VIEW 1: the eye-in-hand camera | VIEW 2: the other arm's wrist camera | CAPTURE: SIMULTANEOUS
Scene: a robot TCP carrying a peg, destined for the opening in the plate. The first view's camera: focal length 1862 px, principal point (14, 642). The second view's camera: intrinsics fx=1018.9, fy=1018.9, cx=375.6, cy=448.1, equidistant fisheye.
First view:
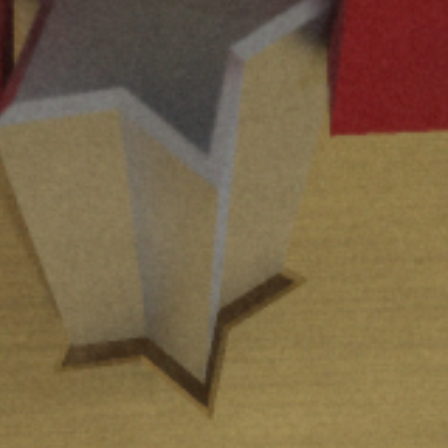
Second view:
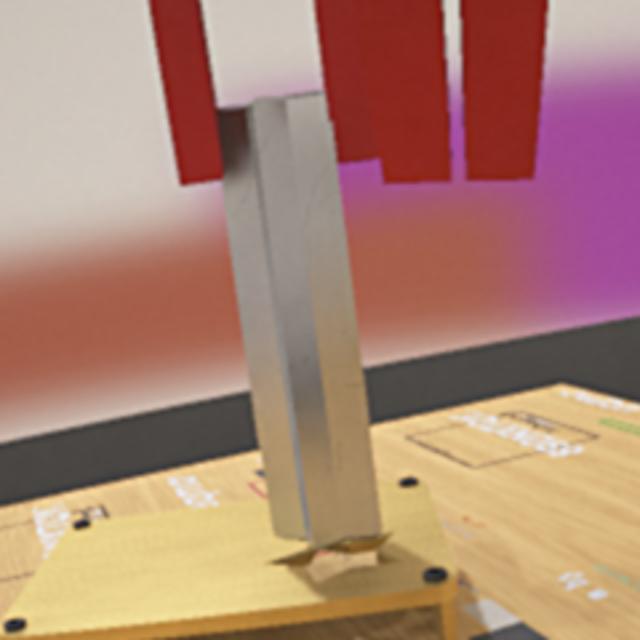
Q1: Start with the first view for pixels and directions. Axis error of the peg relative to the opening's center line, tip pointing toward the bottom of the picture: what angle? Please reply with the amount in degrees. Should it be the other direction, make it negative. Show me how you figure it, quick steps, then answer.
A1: Tip at (165, 276)
50 mm back along its center line: (160, 186)
If it were straight, that would be at (161, 188)
The difference has a component of 1.6 px toward the top of the picture
At about 9.34 px/mm, that's 1.6 / 9.34 = 0.2 mm
Its top leans asin(0.2 / 50) = 0° that way
So: 0

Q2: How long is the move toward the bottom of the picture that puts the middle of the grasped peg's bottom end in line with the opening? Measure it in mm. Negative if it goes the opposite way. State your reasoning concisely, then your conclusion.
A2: Tip at (165, 276), opening at (164, 285)
Gap along the axis ≈ 5.9 mm
Pushed straight in, it lands at (165, 284)
Its miss has a component of 0.7 px toward the top of the picture
Scale that way ≈ 7.3 px/mm
Offset = 0.7 / 7.3 = 0.1 mm
So: 0.1
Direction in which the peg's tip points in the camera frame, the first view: [0.09, 0.00, 1.00]
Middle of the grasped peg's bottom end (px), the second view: (333, 533)
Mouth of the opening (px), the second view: (337, 554)
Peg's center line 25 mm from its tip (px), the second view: (320, 439)
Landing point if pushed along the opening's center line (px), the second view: (336, 554)
